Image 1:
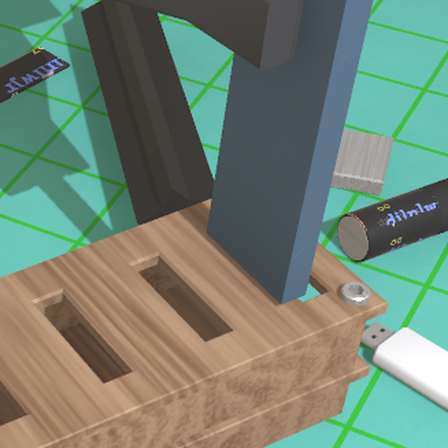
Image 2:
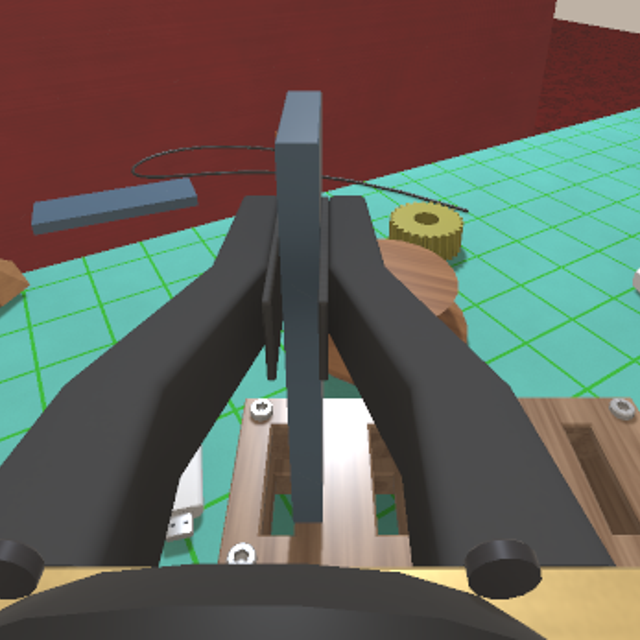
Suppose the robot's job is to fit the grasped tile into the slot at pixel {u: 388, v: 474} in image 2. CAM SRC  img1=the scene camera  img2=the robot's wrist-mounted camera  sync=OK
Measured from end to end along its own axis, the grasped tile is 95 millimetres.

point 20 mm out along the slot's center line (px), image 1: (190, 229)
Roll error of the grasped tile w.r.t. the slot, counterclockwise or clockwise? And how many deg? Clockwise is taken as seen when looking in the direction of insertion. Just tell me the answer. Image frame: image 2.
0 degrees
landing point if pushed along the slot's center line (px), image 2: (310, 471)
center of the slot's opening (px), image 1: (181, 295)
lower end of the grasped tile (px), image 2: (309, 467)
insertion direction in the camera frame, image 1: [0.05, 0.69, 0.72]
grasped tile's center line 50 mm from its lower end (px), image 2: (306, 312)
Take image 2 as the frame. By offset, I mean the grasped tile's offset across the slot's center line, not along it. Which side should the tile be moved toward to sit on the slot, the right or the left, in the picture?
right
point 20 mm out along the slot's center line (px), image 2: (392, 419)
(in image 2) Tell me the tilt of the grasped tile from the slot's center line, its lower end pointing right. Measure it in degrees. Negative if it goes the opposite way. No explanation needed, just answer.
0
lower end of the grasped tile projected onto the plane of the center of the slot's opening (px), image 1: (253, 269)
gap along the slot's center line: 1.7 mm
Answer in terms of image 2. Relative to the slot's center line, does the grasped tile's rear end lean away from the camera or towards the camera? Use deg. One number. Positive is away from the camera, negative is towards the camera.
1
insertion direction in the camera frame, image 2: [0.00, 0.89, 0.46]
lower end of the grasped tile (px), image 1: (254, 263)
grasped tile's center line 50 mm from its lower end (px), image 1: (288, 87)
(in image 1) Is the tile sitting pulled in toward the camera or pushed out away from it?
Pushed out away from the camera, 12.8 mm.
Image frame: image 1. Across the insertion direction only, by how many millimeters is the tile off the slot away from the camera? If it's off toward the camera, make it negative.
+12.8 mm
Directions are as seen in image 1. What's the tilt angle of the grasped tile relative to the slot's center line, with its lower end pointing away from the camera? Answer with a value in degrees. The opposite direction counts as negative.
0
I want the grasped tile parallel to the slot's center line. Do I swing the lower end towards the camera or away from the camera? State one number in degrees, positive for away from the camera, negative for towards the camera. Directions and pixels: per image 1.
0
